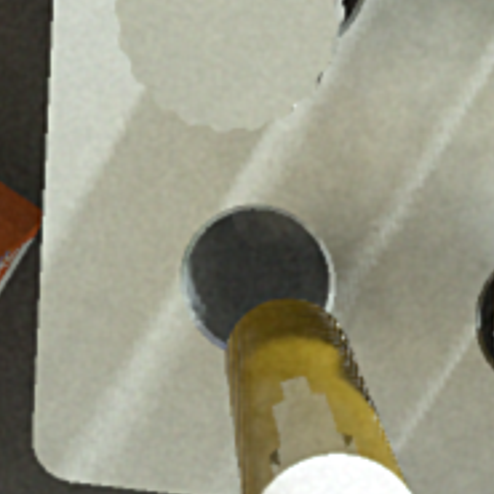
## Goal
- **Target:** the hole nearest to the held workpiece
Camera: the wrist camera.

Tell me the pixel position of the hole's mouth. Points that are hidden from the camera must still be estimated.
[257, 282]
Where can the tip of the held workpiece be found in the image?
[287, 357]
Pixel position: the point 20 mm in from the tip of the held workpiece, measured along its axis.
[304, 421]
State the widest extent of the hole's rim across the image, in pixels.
147
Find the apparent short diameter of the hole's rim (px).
141
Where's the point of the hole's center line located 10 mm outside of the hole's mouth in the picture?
[248, 307]
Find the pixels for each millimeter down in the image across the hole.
11.0
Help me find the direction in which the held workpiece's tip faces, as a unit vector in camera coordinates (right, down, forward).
[-0.13, -0.37, 0.92]
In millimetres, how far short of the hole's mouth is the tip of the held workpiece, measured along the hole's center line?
Can't tell exactly when looking along the axis: roughly 11 to 29 mm. A side view would help.
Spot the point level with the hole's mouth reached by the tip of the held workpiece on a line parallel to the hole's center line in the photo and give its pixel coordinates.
[298, 318]
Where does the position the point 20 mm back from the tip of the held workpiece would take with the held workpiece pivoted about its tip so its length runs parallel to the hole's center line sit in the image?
[269, 424]
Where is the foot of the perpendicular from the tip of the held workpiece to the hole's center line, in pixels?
[243, 319]
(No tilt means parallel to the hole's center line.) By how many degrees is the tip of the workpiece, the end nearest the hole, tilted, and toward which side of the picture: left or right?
7° to the left
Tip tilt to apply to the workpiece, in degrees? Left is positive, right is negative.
-7°
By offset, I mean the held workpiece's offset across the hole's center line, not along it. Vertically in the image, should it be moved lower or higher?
Higher
